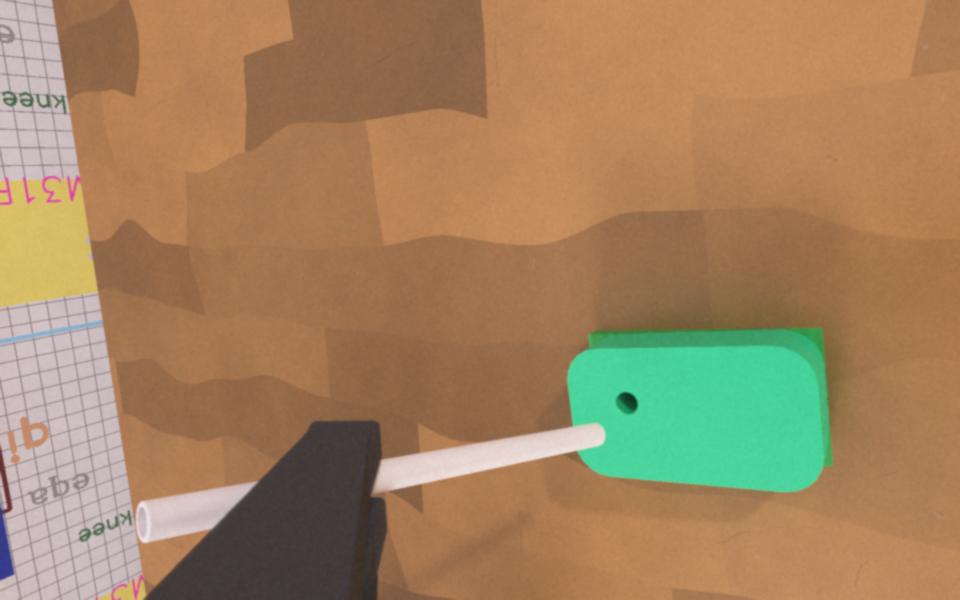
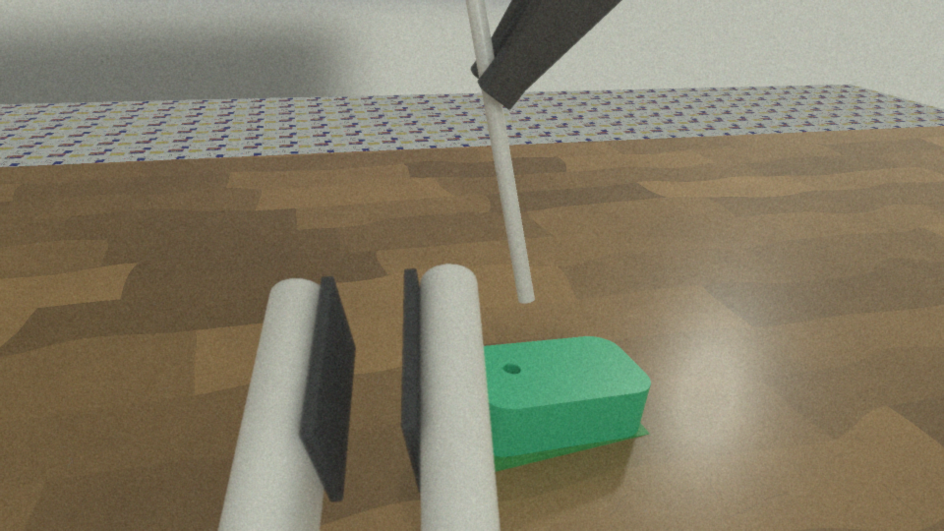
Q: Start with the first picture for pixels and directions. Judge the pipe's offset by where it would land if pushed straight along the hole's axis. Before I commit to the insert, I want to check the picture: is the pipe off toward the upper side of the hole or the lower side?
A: It's off toward the upper side in the picture.

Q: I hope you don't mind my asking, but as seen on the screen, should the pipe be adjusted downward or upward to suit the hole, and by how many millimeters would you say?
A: Downward, 1 mm

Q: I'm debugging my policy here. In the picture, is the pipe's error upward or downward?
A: Upward

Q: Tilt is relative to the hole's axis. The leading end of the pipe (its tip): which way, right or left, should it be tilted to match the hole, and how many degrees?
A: Left, 16°

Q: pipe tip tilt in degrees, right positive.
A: 16

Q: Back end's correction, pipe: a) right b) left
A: a

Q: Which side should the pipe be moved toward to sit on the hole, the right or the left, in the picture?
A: left

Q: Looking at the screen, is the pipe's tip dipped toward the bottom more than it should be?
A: Yes
